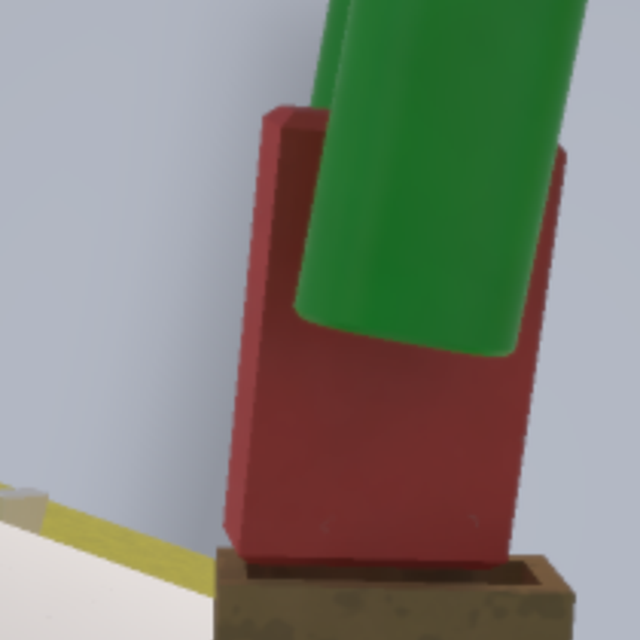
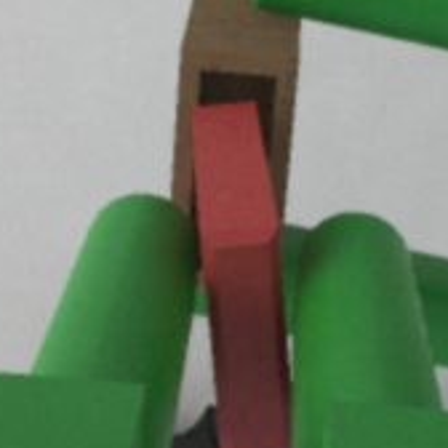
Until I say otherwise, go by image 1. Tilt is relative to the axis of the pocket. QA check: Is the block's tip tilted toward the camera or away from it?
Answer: The tip is tilted 5.1° away from the camera.
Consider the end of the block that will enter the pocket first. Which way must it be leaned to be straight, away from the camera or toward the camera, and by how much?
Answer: Toward the camera, 5.1°
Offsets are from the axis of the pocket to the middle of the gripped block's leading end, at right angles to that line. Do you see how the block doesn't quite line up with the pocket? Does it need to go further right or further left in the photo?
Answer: It needs to go further right.
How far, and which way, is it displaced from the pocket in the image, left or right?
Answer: 1.9 mm left
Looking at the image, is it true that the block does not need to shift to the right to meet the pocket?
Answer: No
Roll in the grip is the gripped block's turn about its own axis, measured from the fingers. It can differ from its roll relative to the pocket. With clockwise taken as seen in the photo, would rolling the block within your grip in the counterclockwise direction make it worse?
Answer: Yes
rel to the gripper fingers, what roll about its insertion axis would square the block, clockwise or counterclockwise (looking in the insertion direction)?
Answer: clockwise
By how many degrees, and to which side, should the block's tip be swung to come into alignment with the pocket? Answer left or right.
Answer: 3.6 degrees, right
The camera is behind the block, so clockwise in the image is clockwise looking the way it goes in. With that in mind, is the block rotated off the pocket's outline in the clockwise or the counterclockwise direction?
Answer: It's rotated off in the counterclockwise direction.
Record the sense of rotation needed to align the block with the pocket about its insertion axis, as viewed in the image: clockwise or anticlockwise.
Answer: clockwise
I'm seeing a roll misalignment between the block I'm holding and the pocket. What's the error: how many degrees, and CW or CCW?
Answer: 8.9° CCW
